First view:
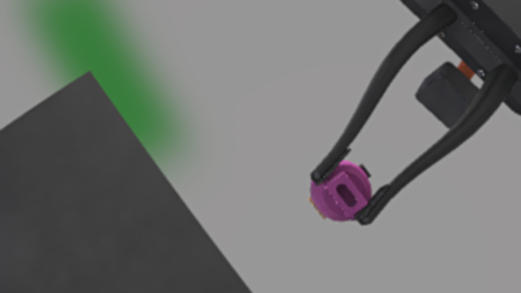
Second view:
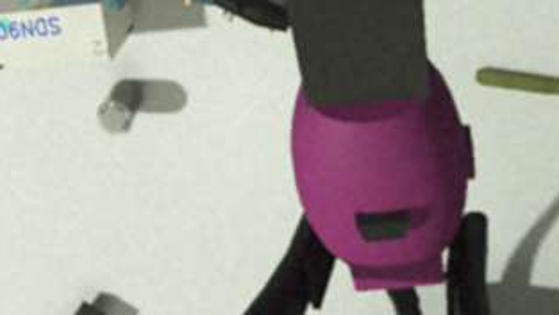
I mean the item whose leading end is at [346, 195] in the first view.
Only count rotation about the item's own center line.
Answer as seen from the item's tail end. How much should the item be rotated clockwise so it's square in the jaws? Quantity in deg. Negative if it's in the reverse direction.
10
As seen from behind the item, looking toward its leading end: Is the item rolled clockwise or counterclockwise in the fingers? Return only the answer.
Counterclockwise
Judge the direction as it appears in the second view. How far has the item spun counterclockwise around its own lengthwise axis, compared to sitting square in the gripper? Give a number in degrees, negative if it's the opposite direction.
10
